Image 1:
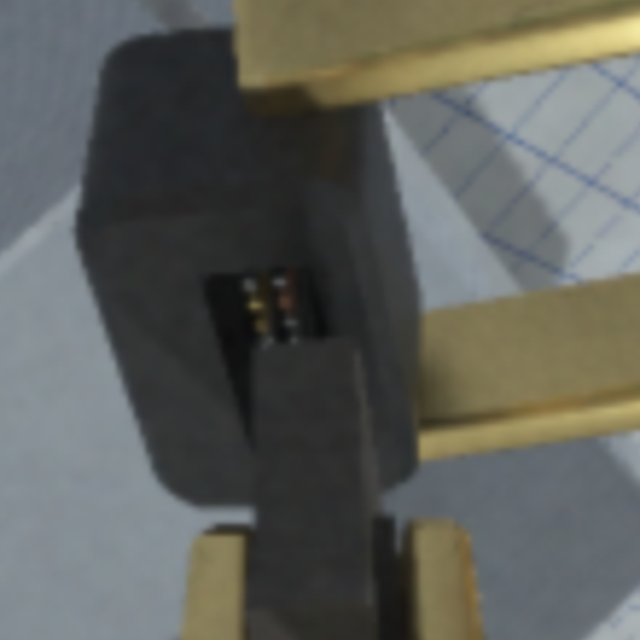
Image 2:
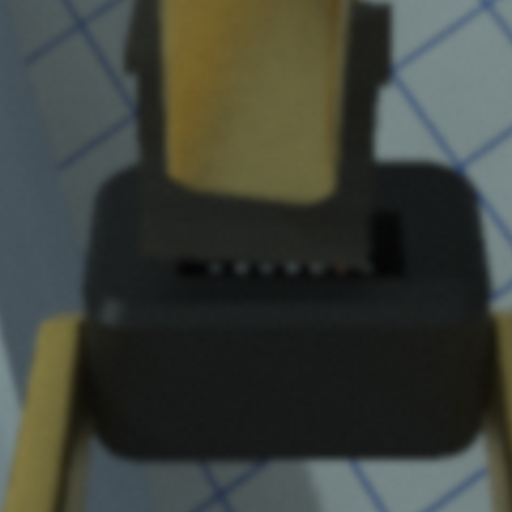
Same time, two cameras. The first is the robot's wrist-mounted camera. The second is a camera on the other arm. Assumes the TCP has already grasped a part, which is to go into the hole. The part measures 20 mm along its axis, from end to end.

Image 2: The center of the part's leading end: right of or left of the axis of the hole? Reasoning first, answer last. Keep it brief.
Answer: Leading end at [256, 233], hole at [291, 244]
Gap along the axis ≈ 3.4 mm
Pushed straight in, it lands at [256, 266]
Its miss has a component of 34.8 px left
Scale that way ≈ 12.72 px/mm
Offset = 34.8 / 12.72 = 2.7 mm
=> Left
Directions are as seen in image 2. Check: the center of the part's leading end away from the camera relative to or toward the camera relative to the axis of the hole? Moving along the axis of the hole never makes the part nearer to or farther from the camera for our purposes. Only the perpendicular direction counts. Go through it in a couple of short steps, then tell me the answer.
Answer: Image 2: leading end at [256, 233], hole at [291, 244]
Image 1: leading end at [320, 426], hole at [279, 361]
Let g be the gap along the axis, d the offset away from image 2's camera, and s the offset to the right in image 2
s ≈ -2.7 mm
In image 2 it looks 0.8 mm out along the axis: 0.73 g + 0.68 d + 0.01 s = 0.8
In image 1 it looks 2.9 mm across the axis (right is positive): -0.97 d - 0.23 s = 2.9
Solving: g = 3.3 mm, d = -2.3 mm
=> Toward
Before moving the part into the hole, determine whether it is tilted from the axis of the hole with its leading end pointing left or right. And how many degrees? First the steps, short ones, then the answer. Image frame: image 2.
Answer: Leading end at [256, 233]
10 mm back along its center line: [258, 136]
If it were straight, that would be at [254, 131]
The difference has a component of 3.9 px right
At about 13.53 px/mm, that's 3.9 / 13.53 = 0.3 mm
Its tail end leans asin(0.3 / 10) = 2° that way, so its leading end points left
=> Left, 2°
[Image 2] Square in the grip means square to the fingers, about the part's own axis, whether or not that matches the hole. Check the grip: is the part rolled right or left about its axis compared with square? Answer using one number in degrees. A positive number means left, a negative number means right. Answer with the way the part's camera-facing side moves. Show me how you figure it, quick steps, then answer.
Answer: Across its leading end, its midline runs from [146, 227] to [366, 239]
Square in the fingers, that would run from [148, 219] to [366, 247]
So it's rolled about 6° right
=> -6
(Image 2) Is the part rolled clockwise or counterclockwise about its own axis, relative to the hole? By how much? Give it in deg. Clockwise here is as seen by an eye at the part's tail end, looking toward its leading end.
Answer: Clockwise, 3°
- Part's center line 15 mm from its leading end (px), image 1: [324, 623]
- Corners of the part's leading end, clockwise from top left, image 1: [254, 342], [356, 332], [383, 505], [287, 514]
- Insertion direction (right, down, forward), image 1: [0.01, -0.62, 0.79]
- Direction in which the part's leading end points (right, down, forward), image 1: [-0.05, -0.59, 0.81]
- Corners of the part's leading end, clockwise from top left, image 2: [151, 196], [367, 208], [366, 271], [141, 259]
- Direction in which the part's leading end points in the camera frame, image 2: [-0.03, 0.84, 0.54]
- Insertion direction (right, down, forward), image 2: [0.00, 0.87, 0.49]
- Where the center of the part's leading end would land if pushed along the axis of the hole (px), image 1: [322, 385]
